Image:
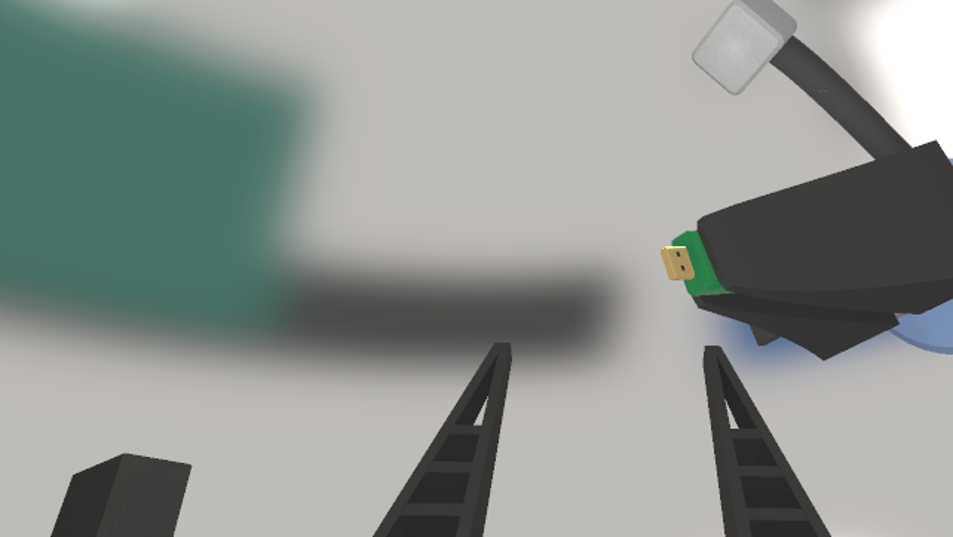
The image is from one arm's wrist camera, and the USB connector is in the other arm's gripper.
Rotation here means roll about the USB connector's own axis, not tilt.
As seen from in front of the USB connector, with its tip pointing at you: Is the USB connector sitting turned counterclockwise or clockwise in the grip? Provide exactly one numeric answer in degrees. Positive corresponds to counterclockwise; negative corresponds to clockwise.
-4
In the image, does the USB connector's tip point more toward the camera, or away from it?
Toward
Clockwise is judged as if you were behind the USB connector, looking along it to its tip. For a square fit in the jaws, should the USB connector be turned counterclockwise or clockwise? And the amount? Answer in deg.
4° clockwise
